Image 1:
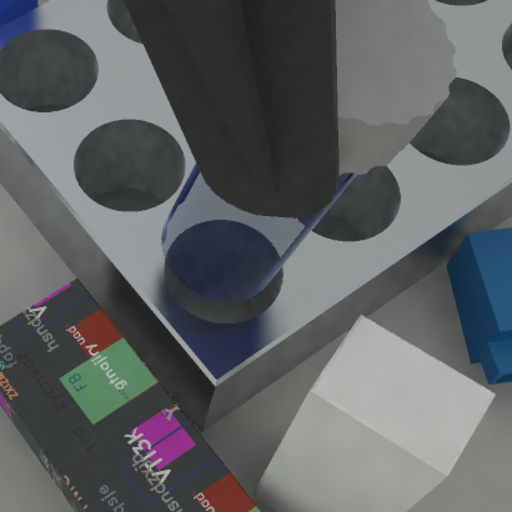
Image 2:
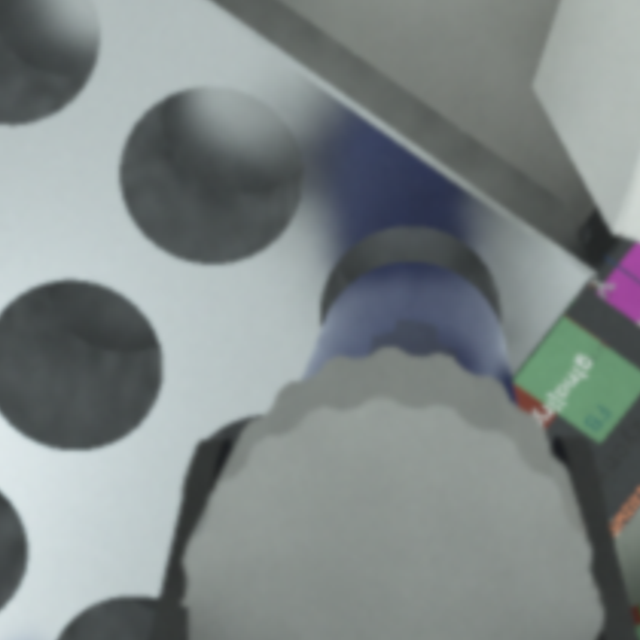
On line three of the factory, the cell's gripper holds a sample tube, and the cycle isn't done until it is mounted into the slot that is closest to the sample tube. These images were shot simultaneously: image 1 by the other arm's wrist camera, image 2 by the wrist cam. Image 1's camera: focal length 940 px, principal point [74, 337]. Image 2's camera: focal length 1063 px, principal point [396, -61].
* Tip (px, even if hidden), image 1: [218, 249]
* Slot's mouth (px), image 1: [223, 270]
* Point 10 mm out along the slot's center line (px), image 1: [228, 249]
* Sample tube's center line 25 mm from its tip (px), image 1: [255, 192]
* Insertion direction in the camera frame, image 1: [0.02, 0.42, 0.91]
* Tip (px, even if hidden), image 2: [411, 355]
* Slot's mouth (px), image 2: [410, 314]
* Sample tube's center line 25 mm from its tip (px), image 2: [406, 414]
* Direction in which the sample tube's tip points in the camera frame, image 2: [0.04, 0.09, 0.99]
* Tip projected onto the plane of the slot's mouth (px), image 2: [410, 328]
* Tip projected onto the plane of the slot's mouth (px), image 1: [214, 267]

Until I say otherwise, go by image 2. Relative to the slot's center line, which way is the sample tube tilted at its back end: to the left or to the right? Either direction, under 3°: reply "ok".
ok

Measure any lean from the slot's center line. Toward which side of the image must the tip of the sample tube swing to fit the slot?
Left

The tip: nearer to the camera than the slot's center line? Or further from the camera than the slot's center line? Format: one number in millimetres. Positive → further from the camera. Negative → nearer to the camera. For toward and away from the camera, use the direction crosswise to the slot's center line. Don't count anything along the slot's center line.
2

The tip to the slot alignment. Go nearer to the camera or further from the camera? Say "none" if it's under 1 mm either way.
Nearer

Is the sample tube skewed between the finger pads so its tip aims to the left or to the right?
Right

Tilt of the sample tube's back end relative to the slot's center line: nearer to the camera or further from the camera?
Nearer
